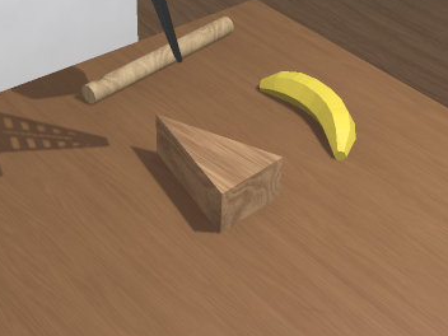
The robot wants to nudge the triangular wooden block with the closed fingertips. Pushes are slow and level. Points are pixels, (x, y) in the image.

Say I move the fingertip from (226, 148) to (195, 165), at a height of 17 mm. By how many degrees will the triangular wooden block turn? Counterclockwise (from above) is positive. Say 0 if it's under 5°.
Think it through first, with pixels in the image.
In the image, it goes mostly left.
The center of mass is at (218, 173).
The push's line passes above the center of mass.
Pushing left, above the center of mass, turns it counterclockwise.
Answer: 35
